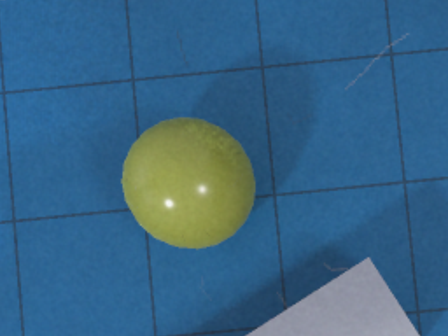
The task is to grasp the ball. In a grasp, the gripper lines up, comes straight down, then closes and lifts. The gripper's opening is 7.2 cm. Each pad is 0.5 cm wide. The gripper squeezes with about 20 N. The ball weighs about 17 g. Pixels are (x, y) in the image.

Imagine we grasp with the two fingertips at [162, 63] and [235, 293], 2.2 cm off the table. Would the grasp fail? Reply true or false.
false
